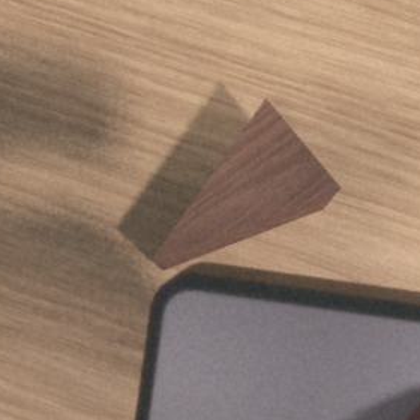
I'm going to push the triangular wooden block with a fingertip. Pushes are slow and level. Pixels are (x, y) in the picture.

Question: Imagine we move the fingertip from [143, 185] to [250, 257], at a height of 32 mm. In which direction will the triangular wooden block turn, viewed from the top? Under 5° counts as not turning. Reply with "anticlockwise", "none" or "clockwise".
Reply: anticlockwise
